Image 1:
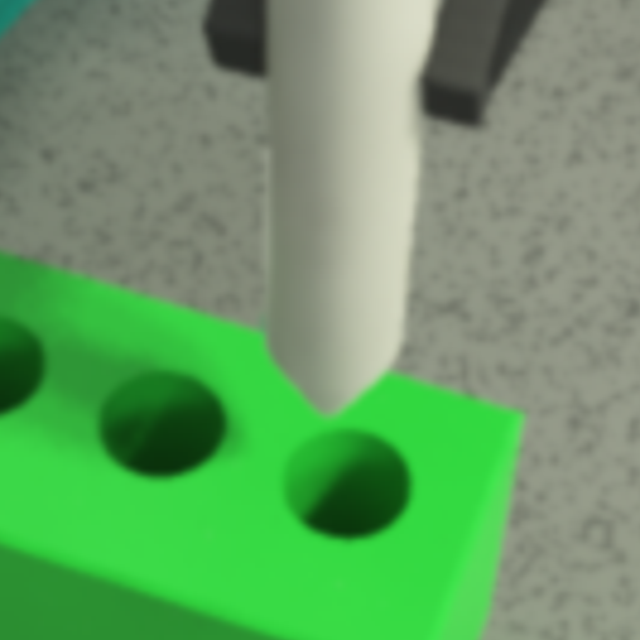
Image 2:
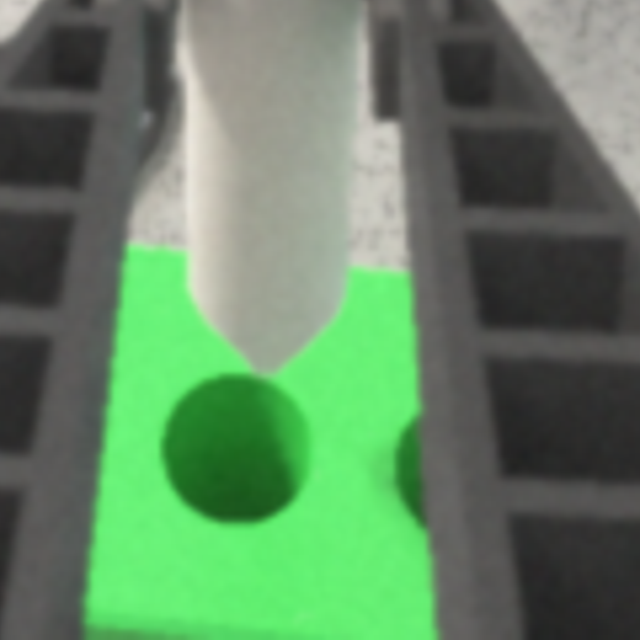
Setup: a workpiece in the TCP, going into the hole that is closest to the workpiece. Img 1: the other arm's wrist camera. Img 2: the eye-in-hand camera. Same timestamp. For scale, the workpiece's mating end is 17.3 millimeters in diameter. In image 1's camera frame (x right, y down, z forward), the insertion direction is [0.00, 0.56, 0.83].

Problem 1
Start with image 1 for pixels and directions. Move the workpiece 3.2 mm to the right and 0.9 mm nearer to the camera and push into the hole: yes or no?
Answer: Yes. It's already straight, so go ahead.
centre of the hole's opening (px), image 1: (347, 483)
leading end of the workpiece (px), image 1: (328, 401)
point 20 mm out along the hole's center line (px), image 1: (352, 402)
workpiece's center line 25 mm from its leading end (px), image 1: (334, 289)
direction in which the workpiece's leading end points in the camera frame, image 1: [-0.01, 0.56, 0.83]
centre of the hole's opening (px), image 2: (236, 447)
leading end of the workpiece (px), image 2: (267, 358)
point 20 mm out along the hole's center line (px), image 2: (238, 347)
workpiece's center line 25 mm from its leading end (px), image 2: (269, 219)
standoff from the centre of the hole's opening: 18.5 mm
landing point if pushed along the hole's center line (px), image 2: (264, 449)
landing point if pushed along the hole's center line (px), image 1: (324, 476)

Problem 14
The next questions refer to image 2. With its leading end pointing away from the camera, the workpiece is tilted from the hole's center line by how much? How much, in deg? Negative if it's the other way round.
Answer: -1

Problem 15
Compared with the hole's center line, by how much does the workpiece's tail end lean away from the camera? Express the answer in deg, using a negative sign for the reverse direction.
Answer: 1
